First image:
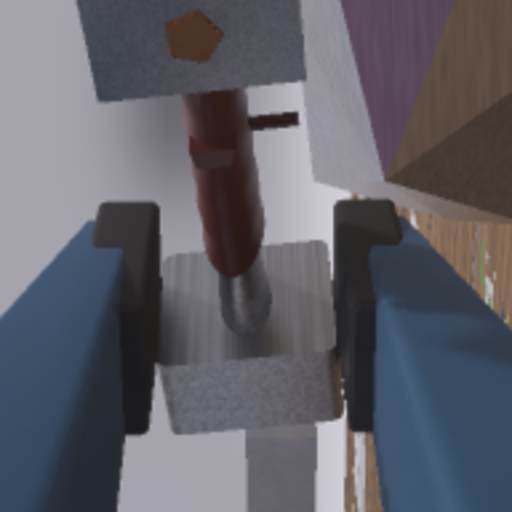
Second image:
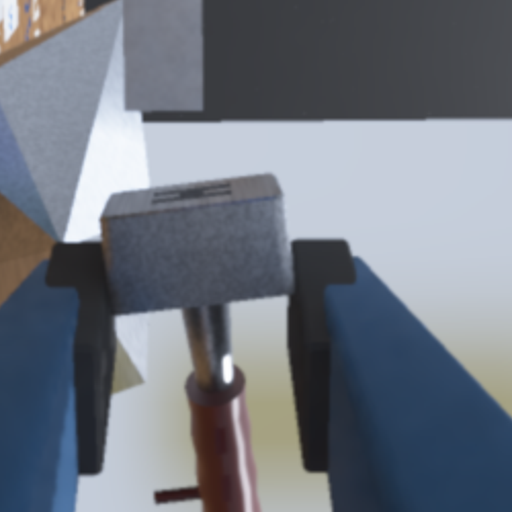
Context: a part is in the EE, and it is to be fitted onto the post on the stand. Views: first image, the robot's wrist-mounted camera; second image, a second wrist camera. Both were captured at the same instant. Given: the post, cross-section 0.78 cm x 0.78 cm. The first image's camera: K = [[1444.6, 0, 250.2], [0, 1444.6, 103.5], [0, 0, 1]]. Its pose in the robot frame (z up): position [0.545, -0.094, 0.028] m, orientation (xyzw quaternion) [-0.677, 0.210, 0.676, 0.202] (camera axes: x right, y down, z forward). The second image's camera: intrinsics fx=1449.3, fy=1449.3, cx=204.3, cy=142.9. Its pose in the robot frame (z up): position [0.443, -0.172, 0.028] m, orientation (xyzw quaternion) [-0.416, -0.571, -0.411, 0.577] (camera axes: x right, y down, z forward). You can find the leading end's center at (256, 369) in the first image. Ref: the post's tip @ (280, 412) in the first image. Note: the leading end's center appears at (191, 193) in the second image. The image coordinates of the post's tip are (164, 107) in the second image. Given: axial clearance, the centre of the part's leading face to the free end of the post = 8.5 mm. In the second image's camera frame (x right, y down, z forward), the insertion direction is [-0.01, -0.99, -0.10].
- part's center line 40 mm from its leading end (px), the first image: (205, 45)
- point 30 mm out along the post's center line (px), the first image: (281, 191)
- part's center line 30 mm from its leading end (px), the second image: (227, 480)
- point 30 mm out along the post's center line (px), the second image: (168, 395)
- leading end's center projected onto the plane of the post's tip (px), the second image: (190, 109)
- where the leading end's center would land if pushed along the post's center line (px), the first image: (256, 428)

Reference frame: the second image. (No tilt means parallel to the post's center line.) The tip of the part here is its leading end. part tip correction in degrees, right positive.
6.5

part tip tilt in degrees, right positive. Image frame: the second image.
-6.5

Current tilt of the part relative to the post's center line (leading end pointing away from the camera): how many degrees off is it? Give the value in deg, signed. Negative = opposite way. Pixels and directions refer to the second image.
0.2

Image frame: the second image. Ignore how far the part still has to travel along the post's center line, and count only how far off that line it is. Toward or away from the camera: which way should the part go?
Away from the camera

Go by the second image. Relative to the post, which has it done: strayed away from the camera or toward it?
toward

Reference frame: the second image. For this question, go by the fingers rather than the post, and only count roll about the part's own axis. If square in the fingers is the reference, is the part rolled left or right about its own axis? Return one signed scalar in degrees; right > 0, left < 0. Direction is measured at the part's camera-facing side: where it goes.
0.0

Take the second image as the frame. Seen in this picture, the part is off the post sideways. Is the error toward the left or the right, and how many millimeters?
Toward the right, 2.6 mm

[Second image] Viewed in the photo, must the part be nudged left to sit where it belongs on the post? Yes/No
Yes

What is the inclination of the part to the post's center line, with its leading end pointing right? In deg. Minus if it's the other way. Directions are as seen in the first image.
6.5

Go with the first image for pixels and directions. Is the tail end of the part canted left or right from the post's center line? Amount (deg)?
left, 6.5°
